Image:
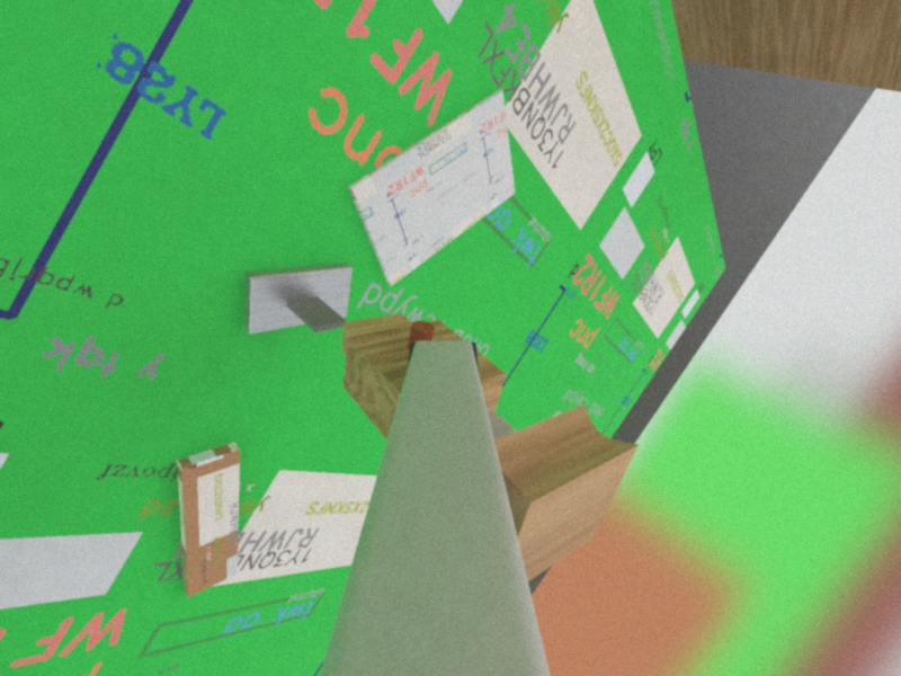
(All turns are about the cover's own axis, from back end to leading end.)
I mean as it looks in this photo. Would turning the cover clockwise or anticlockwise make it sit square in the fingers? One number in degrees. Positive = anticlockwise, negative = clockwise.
12
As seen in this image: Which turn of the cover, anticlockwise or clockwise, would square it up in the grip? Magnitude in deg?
Anticlockwise, 12°
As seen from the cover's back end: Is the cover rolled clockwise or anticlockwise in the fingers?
Clockwise
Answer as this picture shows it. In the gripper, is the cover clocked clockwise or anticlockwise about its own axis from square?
Clockwise
